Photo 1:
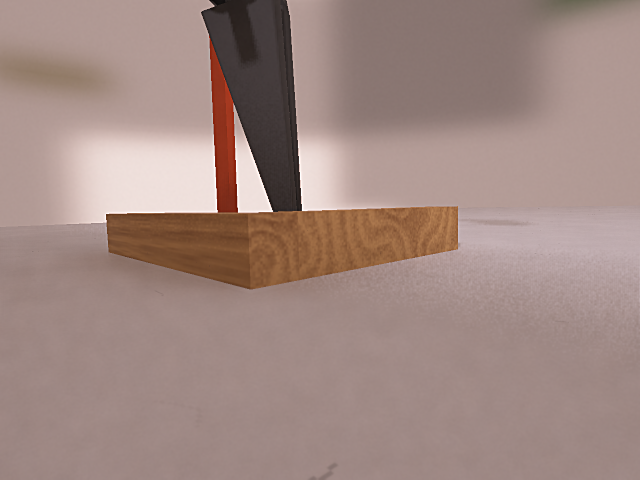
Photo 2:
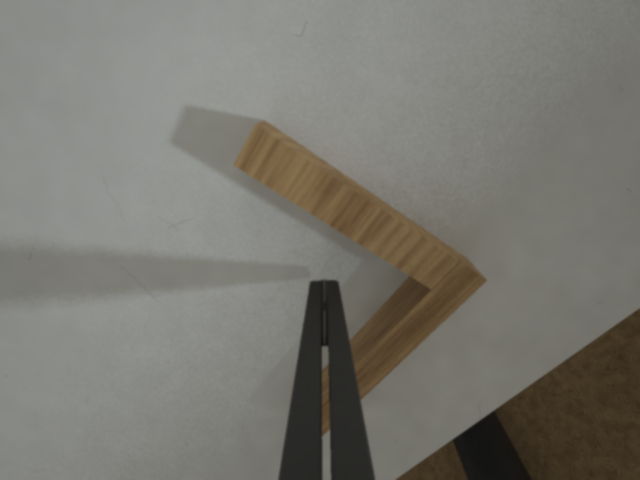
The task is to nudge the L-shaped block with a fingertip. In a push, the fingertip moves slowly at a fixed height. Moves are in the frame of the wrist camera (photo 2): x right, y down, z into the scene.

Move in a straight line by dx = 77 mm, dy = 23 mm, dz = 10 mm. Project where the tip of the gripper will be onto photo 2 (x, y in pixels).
(454, 321)

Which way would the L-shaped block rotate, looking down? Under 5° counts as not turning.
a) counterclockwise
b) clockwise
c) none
c

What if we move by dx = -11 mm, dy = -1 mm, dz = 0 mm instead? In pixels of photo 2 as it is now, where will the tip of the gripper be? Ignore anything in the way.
(304, 281)

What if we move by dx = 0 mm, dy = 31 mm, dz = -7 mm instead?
(324, 344)
